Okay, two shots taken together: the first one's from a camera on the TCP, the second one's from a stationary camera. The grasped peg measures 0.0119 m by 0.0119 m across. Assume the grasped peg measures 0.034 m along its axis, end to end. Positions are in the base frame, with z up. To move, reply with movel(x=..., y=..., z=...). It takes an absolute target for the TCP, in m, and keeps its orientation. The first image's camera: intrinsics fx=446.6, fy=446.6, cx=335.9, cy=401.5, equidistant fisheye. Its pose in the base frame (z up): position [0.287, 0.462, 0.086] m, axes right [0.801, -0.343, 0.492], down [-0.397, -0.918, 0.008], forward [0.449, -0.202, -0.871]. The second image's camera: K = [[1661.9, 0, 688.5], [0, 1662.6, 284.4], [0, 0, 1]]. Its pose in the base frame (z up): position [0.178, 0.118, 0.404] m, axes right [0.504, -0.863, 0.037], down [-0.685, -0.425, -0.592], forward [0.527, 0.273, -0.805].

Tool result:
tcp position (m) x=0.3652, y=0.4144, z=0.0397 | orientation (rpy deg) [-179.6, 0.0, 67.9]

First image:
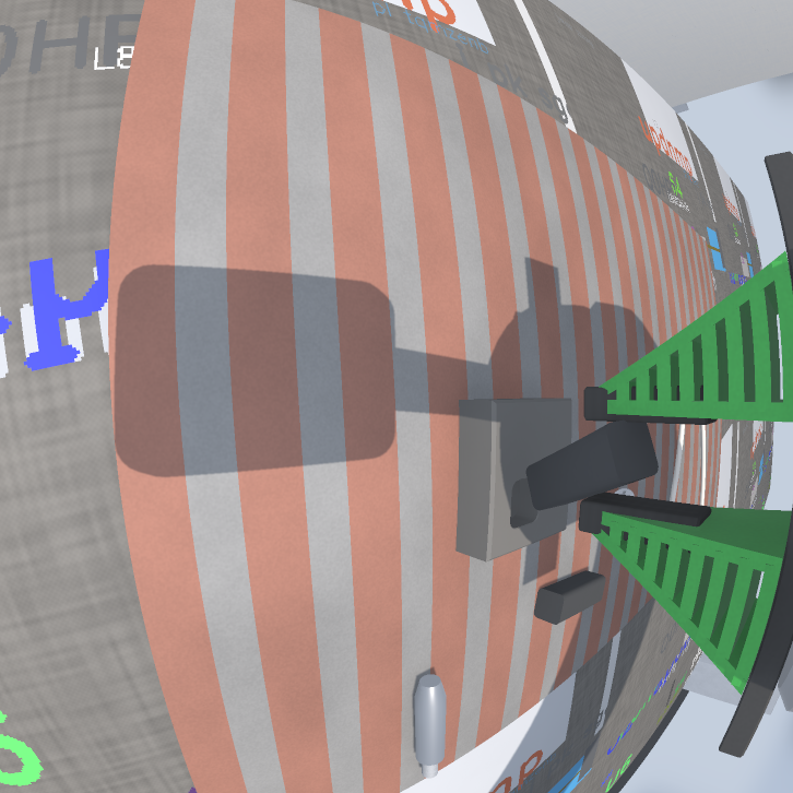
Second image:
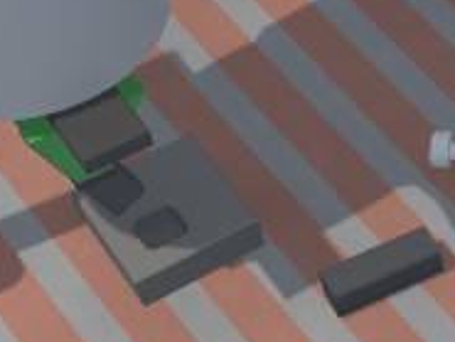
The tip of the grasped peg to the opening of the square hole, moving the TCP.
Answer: movel(x=0.3667, y=0.4062, z=0.0294)
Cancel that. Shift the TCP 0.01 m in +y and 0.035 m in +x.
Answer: movel(x=0.4002, y=0.4244, z=0.0397)
